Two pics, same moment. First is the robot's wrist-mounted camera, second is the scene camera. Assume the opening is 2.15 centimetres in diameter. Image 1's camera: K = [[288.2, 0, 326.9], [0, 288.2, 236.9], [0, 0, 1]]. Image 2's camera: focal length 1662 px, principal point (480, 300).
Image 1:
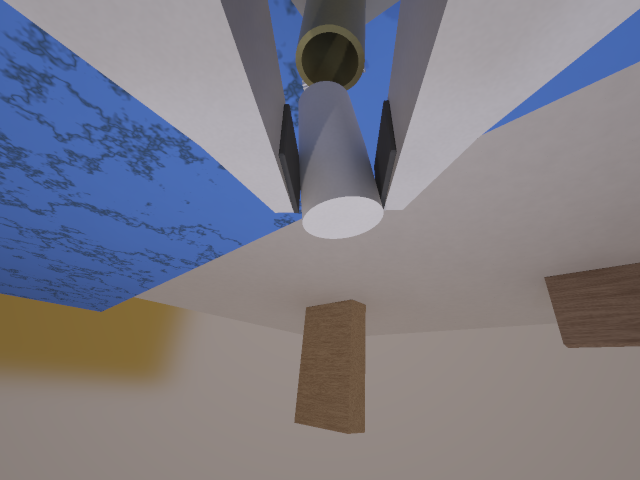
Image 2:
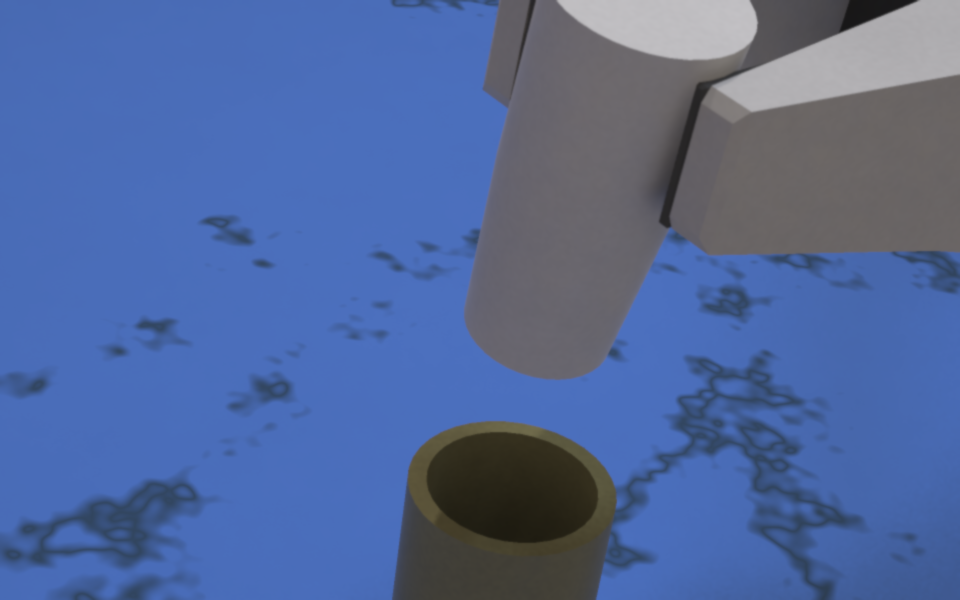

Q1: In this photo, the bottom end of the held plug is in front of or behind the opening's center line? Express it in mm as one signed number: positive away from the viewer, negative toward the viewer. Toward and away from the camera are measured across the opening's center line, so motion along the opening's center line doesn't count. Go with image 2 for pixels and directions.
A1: 0.3

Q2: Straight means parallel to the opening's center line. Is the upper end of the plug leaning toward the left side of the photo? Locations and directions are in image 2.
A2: No

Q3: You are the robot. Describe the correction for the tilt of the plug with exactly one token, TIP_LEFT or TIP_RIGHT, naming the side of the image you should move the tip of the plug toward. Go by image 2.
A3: TIP_RIGHT

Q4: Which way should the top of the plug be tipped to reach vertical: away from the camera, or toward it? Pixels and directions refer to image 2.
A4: away
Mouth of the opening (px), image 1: (329, 63)
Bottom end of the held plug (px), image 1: (324, 105)
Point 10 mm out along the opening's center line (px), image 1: (328, 80)
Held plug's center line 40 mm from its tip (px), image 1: (340, 203)
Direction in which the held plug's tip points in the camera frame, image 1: [-0.12, -0.89, 0.45]
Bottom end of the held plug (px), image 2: (537, 325)
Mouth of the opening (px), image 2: (512, 485)
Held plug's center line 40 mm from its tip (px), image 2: (636, 39)
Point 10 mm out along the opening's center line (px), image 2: (523, 420)
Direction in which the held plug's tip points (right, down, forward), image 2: [-0.23, 0.73, 0.65]
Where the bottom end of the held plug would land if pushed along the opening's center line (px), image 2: (510, 483)
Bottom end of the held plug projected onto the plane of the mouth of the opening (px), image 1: (328, 62)
